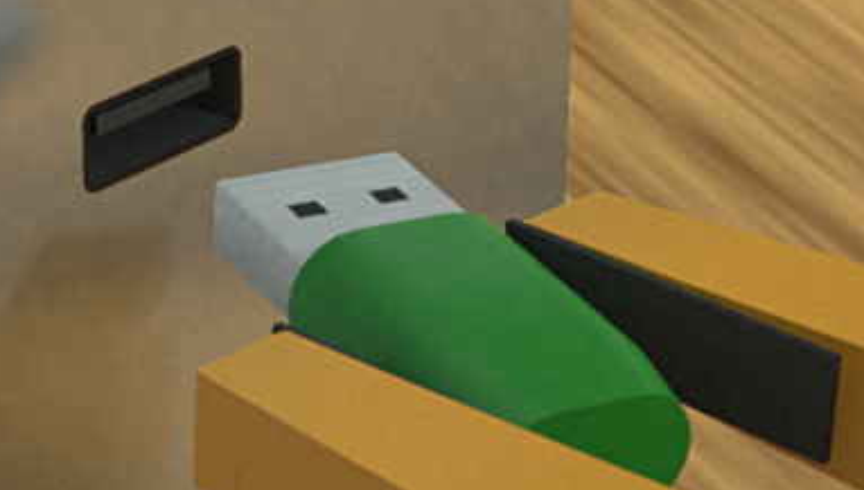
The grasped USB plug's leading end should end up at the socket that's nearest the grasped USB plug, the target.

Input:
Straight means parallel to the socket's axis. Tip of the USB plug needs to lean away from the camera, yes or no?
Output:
No
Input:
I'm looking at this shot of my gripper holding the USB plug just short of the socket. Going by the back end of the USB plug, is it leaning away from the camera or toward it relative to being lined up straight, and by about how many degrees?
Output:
Toward the camera, 17°
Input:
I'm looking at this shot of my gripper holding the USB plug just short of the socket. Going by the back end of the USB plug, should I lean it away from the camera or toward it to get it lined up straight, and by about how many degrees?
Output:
Away from the camera, 17°
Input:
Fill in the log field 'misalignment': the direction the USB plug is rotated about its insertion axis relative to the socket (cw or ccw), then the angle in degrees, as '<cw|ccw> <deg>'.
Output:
cw 4
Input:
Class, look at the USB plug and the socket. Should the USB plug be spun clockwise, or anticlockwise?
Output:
anticlockwise
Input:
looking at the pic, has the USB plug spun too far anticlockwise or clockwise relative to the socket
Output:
clockwise
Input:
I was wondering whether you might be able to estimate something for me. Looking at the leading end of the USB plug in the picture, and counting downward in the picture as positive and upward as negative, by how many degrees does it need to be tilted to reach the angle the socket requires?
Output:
+11°
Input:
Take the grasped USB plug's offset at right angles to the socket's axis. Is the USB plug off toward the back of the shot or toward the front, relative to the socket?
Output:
Toward the front
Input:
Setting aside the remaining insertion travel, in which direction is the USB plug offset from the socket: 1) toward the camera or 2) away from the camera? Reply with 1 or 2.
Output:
1
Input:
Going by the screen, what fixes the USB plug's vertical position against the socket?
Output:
Bring it higher
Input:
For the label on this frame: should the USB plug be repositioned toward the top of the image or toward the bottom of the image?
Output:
Top
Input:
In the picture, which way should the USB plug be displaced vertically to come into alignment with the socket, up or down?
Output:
Up
